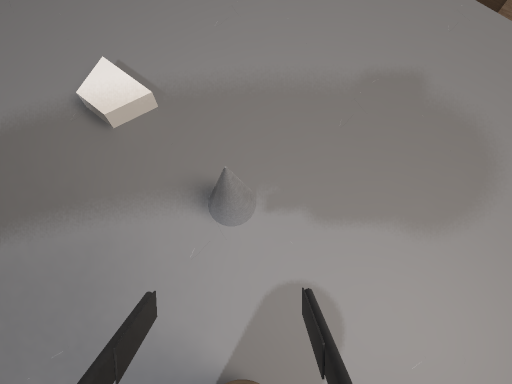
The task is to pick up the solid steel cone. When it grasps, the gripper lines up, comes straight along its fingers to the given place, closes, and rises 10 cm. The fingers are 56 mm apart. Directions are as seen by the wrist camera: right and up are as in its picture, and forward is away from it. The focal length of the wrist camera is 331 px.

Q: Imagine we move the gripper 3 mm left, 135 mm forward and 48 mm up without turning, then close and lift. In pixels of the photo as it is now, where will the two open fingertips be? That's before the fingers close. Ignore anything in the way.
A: (204, 185) and (274, 183)

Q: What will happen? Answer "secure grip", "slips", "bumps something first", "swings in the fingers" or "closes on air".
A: secure grip
